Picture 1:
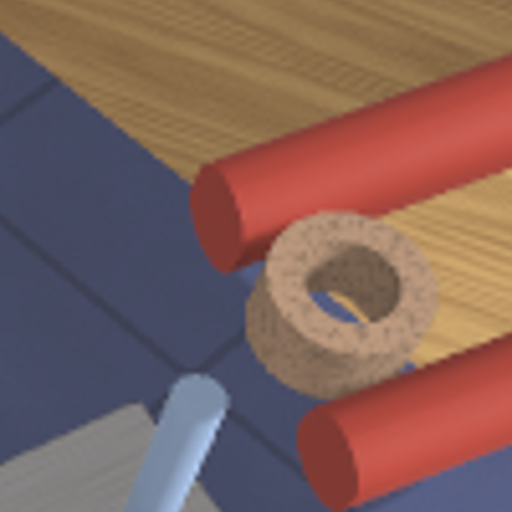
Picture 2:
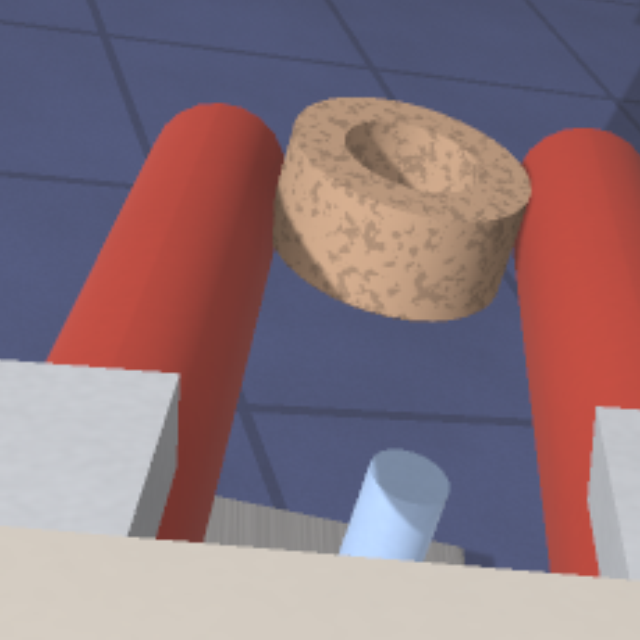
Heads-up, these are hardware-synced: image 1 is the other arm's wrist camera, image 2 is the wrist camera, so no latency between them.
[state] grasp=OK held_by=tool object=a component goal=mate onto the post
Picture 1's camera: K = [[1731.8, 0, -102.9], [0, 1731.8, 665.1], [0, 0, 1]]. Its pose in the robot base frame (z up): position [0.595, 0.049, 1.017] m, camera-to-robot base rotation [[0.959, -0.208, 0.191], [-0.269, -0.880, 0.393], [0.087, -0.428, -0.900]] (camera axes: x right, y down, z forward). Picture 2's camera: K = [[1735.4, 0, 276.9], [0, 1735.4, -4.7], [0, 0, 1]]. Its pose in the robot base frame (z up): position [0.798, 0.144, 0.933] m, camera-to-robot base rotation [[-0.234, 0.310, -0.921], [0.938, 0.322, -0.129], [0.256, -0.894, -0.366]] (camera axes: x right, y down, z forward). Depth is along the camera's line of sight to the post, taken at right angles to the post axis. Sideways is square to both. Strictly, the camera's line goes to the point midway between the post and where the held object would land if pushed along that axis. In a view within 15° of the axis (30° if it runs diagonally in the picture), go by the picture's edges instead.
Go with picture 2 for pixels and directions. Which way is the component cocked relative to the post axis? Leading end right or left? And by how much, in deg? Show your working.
Leading end at (382, 254)
10 mm back along its center line: (417, 138)
If it were straight, that would be at (420, 139)
The difference has a component of 2.7 px left
At about 13.75 px/mm, that's 2.7 / 13.75 = 0.2 mm
Its back end leans asin(0.2 / 10) = 1° that way, so its leading end points right
Answer: right, 1 degree
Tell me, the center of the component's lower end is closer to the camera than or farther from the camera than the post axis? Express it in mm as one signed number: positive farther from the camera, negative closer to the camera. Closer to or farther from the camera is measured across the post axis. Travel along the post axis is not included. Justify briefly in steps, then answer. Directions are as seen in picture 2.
Picture 2: leading end at (382, 254), post at (409, 476)
Picture 1: leading end at (326, 331), post at (199, 398)
Let g be the gap along the axis, d the offset away from picture 2's camera, and s the offset to the right in picture 2
s ≈ -7.7 mm
In picture 2 it looks 14.4 mm out along the axis: 0.82 g + 0.57 d + 0.02 s = 14.4
In picture 1 it looks 11.5 mm out along the axis: 0.6 g - 0.5 d + 0.62 s = 11.5
Solving: g = 22.0 mm, d = -6.1 mm
Answer: -6.1
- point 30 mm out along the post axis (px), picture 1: (269, 234)
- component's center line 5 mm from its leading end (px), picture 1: (341, 303)
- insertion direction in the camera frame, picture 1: [-0.09, 0.43, 0.90]
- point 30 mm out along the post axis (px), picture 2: (521, 164)
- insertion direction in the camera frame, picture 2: [-0.26, 0.89, 0.37]
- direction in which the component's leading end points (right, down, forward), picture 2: [-0.24, 0.90, 0.37]
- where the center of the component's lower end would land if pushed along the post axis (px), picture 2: (305, 484)
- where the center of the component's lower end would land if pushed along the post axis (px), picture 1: (268, 442)
